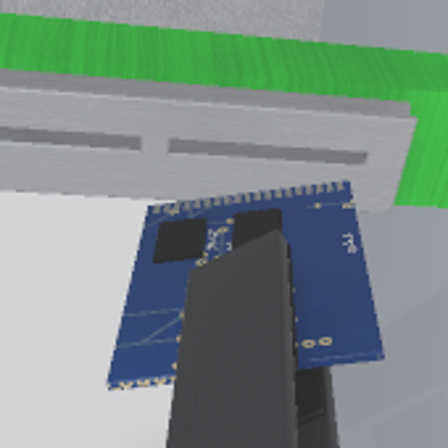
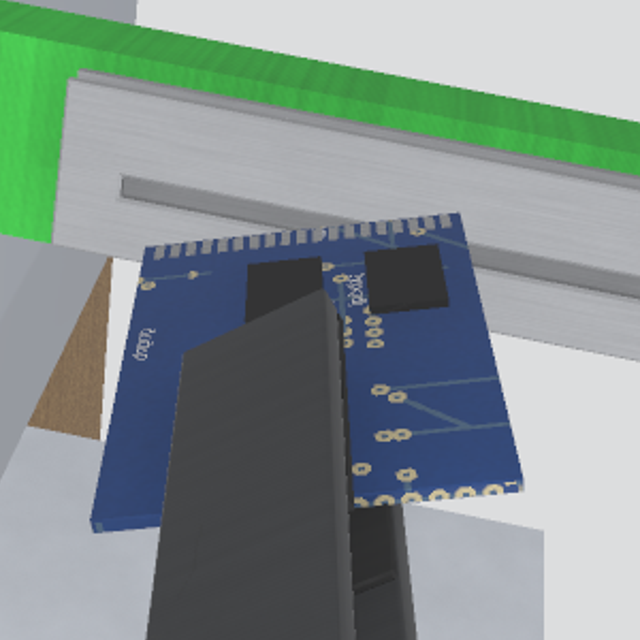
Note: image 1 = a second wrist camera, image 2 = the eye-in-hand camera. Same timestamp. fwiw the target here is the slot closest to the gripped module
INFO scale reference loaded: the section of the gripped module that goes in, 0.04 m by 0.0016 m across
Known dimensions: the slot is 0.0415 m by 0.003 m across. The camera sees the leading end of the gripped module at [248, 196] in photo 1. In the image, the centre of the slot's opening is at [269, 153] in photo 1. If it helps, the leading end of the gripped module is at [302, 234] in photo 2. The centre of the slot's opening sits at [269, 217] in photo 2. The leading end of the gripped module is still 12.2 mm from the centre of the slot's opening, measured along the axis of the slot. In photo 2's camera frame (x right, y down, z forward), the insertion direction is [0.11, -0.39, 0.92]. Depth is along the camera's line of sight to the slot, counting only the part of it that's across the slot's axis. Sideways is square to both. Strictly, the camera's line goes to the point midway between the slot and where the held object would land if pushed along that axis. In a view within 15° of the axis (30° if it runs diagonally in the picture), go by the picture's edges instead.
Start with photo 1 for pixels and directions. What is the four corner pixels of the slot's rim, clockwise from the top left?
[170, 140], [367, 154], [364, 166], [169, 153]
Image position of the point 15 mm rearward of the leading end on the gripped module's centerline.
[247, 232]
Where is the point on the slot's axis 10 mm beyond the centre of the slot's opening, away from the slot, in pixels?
[276, 180]
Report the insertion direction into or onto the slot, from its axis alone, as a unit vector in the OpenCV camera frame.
[-0.12, -0.62, 0.78]
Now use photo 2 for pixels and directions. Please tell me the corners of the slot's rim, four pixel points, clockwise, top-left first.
[121, 177], [421, 236], [417, 257], [119, 198]
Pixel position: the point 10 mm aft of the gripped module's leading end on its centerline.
[302, 271]
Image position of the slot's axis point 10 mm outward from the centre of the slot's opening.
[259, 240]
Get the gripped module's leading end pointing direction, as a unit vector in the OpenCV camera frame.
[0.00, -0.51, 0.86]
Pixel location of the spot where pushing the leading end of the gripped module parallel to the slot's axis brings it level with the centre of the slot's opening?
[311, 206]
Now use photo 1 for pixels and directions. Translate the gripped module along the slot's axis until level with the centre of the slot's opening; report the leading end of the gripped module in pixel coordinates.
[242, 163]
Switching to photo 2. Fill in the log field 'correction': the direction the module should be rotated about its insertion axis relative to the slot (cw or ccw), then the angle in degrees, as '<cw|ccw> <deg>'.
cw 16
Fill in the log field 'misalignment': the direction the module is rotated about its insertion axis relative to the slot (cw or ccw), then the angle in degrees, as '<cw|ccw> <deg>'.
ccw 16
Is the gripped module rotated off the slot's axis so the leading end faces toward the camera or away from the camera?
Toward
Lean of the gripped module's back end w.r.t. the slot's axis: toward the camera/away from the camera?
Away
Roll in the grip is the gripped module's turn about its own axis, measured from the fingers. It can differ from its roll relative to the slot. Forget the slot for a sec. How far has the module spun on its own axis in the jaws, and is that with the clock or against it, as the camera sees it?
21 degrees with the clock
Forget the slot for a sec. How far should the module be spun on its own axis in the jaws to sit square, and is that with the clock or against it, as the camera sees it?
21 degrees against the clock
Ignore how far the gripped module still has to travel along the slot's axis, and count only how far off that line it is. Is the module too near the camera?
Yes
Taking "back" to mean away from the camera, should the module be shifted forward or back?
back
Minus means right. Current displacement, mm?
-4.8 mm
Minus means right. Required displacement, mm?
4.8 mm
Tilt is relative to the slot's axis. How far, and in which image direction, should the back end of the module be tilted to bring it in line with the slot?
9° to the left
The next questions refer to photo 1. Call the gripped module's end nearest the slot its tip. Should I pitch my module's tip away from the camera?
No.
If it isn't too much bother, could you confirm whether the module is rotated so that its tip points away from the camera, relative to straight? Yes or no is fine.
Yes
